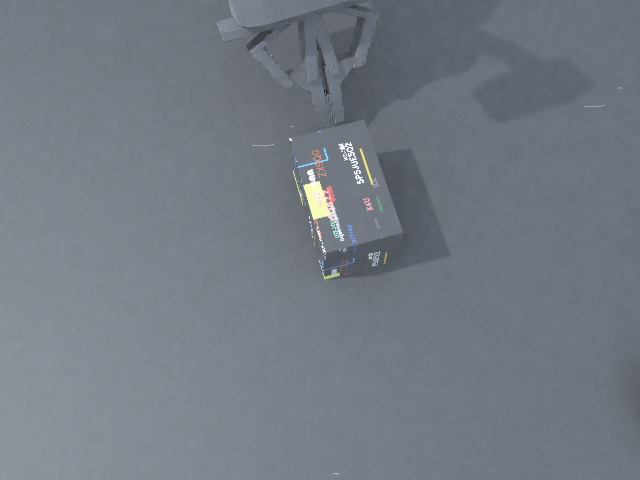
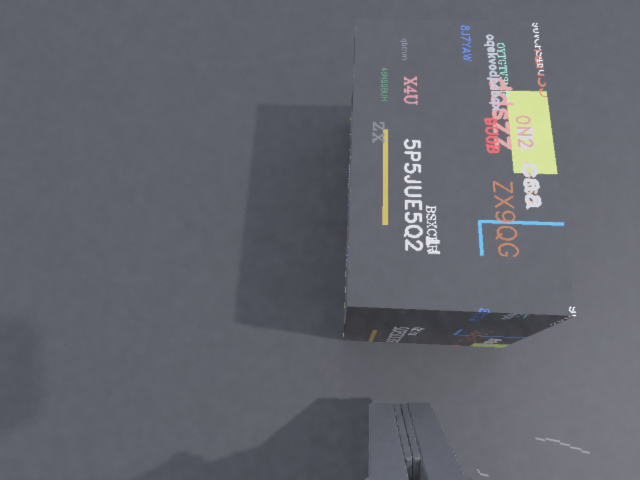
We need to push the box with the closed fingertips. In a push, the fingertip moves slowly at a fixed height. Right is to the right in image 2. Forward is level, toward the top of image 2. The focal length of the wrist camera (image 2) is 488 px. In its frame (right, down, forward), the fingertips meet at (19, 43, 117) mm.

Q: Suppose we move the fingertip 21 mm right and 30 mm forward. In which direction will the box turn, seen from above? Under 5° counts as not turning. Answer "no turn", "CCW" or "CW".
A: CCW

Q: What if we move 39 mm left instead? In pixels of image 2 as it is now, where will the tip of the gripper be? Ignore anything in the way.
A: (235, 421)

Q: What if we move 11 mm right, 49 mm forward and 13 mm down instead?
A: (422, 245)
